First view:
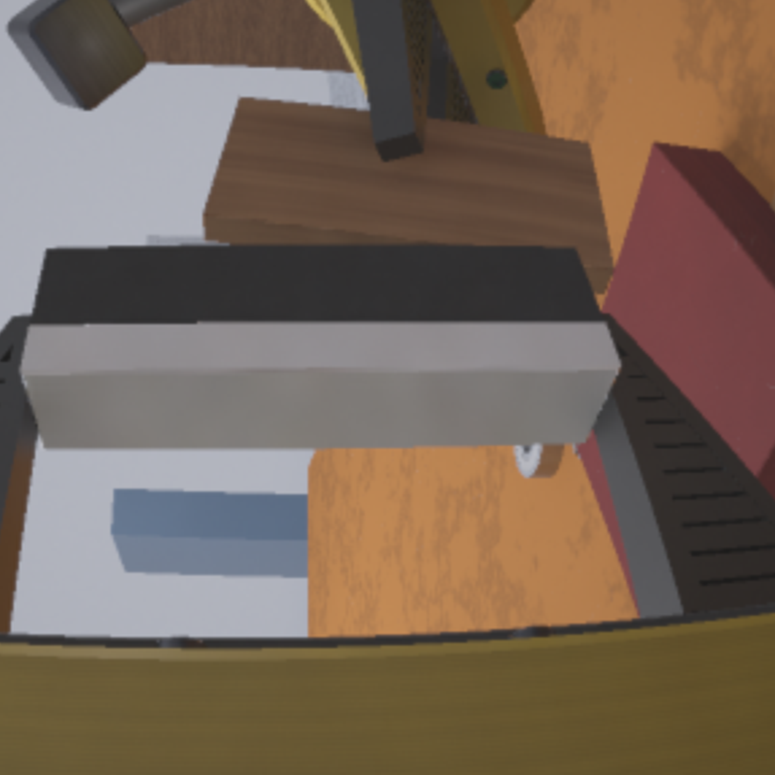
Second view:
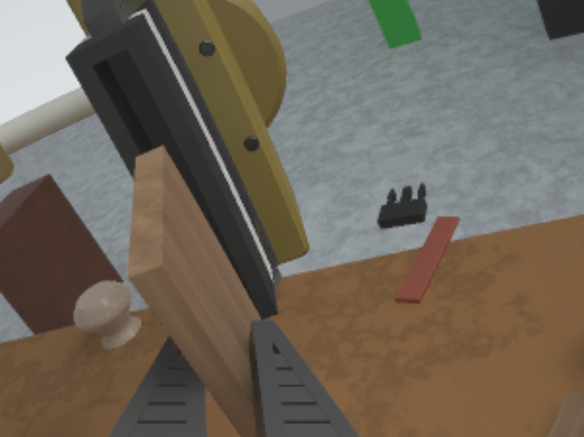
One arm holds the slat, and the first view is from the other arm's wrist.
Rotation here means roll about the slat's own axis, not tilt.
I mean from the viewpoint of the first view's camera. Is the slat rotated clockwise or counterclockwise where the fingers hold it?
Clockwise
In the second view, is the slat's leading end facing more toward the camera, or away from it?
Away
